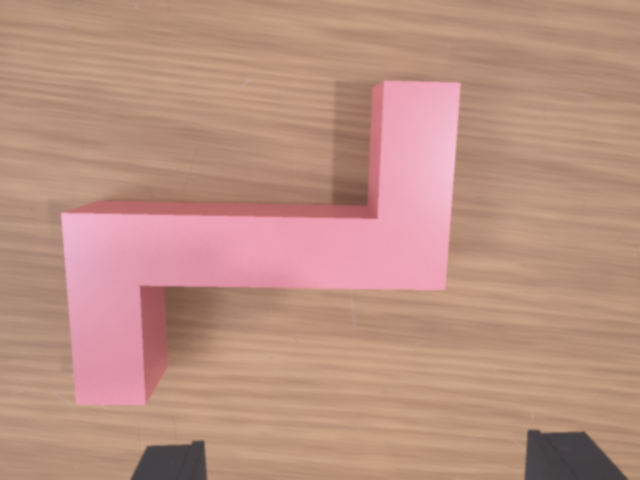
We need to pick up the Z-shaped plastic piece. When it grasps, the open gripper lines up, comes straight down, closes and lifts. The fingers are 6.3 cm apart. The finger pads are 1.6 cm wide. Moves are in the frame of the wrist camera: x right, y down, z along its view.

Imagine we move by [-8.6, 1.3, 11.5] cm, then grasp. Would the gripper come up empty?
No

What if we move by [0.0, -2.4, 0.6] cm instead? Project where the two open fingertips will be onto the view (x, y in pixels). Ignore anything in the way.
[213, 349] and [512, 340]
